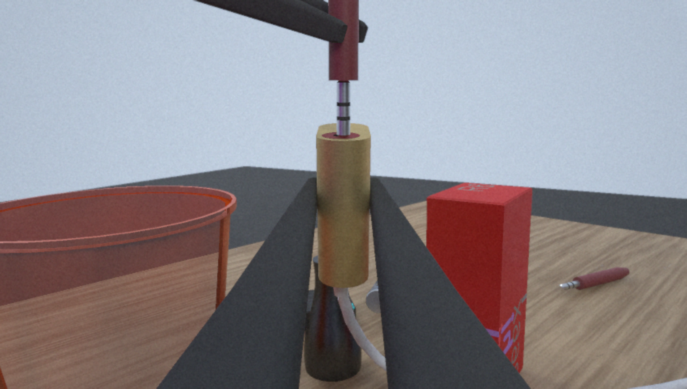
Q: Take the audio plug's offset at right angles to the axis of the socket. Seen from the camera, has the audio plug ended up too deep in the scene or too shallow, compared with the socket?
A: Too shallow
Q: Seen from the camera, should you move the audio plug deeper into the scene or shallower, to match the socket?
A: Deeper
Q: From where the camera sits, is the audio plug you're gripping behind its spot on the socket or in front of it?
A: In front
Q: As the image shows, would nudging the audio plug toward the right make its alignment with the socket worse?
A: Yes
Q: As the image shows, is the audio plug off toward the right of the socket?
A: Yes
